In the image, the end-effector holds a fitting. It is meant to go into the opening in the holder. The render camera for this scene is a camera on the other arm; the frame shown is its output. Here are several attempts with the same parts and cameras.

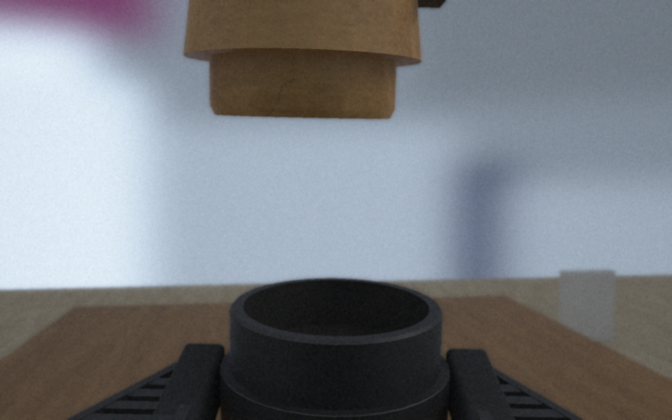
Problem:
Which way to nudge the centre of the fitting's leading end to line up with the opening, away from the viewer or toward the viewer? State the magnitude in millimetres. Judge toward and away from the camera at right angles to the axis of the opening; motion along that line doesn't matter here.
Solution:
2 mm toward

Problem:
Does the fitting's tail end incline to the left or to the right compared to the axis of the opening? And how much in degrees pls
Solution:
0.2 degrees right

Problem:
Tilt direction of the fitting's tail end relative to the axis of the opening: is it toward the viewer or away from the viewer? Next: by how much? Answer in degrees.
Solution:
1.5 degrees toward
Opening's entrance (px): (336, 303)
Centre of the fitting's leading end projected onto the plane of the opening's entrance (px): (301, 299)
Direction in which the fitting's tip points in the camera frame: [-0.02, 0.99, 0.17]

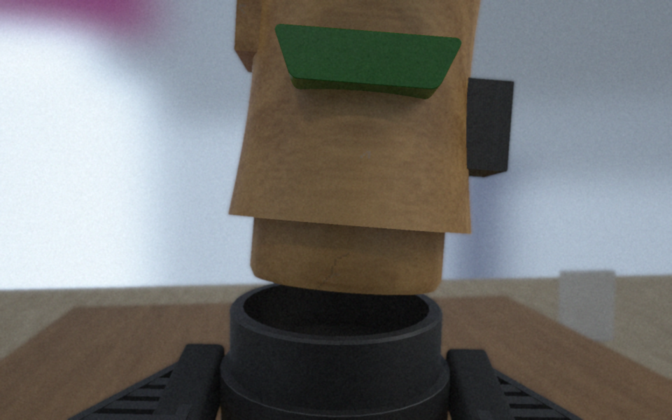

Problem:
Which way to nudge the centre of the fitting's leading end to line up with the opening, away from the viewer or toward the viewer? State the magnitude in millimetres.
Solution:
5 mm away

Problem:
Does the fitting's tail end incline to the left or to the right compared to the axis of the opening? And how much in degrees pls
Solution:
3.4 degrees right

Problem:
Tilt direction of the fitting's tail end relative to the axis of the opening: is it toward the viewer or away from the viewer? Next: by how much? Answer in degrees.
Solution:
8.9 degrees away
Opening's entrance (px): (336, 303)
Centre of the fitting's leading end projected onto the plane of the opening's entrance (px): (343, 314)
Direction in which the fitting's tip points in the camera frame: [-0.08, 1.00, -0.01]

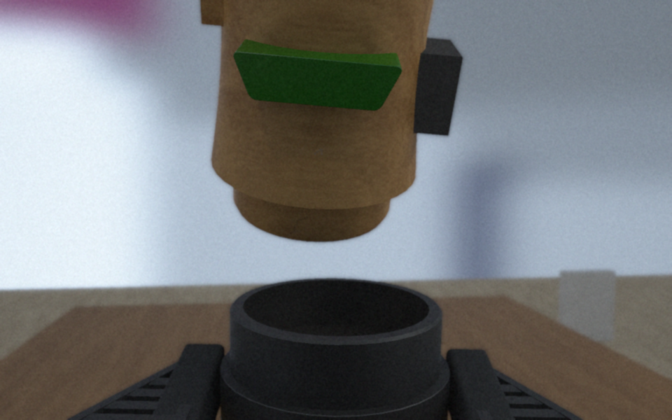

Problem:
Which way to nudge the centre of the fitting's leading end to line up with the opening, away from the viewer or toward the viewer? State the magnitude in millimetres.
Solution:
16 mm toward

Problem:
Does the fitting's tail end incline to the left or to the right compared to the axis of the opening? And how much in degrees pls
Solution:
3.5 degrees right

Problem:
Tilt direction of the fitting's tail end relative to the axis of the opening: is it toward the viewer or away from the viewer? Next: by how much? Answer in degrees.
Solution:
19.7 degrees toward
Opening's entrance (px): (336, 303)
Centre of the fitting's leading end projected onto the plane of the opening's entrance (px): (310, 277)
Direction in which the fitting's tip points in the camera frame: [-0.09, 0.88, 0.46]

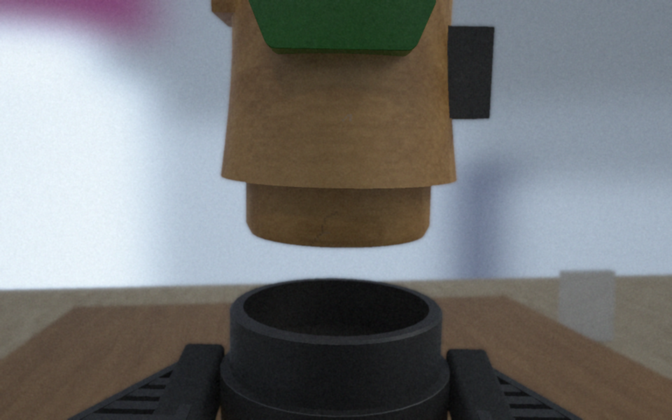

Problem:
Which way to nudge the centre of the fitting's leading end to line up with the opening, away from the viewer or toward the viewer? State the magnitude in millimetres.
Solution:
0 mm

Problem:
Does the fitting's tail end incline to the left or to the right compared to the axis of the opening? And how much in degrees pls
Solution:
0.0 degrees

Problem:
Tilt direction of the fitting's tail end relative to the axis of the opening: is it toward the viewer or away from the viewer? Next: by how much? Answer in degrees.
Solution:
0.0 degrees
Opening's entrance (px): (336, 303)
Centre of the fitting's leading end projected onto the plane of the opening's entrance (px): (336, 303)
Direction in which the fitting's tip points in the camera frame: [-0.02, 0.99, 0.14]
